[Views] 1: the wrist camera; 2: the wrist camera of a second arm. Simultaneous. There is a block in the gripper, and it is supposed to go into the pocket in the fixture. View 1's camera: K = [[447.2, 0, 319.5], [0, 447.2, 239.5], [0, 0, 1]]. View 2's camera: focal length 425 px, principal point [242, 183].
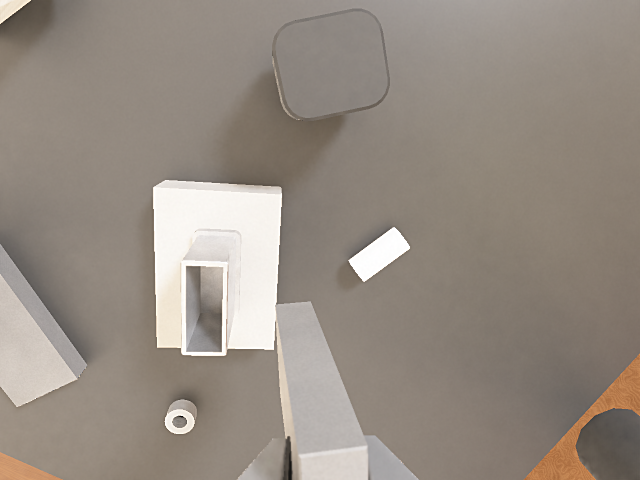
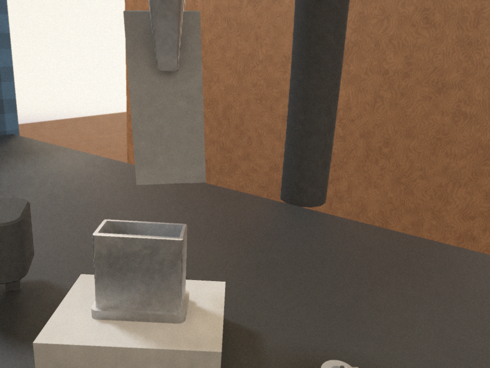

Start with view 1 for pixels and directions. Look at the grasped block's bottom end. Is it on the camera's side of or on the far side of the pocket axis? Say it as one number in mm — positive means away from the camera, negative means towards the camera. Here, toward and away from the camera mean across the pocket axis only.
+5.8
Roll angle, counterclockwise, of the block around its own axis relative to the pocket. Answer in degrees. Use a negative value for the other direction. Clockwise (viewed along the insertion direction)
+6
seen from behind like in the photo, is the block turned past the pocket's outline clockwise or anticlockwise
anticlockwise
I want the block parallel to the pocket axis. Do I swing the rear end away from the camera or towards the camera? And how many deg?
away, 4°
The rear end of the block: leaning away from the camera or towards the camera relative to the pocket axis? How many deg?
towards, 4°
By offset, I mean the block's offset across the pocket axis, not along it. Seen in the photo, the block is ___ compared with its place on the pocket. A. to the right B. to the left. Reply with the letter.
A
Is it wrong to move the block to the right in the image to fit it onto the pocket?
Yes
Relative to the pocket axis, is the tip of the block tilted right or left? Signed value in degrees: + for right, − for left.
-2
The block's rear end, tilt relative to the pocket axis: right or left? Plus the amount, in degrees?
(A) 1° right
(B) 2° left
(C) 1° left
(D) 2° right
D
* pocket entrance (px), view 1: [204, 310]
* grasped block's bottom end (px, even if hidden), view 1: [295, 347]
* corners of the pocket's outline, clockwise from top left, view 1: [185, 265], [223, 266], [221, 352], [185, 351]
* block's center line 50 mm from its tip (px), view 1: [312, 426]
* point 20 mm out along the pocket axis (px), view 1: [195, 334]
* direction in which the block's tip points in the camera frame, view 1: [-0.15, -0.20, 0.97]
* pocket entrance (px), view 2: [141, 228]
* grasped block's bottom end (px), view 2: [172, 181]
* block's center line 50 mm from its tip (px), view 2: [166, 85]
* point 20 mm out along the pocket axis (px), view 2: [141, 187]
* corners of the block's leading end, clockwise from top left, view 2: [140, 179], [204, 177], [205, 183], [137, 185]
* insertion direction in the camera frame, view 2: [-0.06, 0.95, 0.30]
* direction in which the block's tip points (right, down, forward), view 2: [0.01, 0.97, 0.25]
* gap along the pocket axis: 12.5 mm
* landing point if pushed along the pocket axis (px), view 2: [171, 203]
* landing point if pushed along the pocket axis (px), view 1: [293, 331]
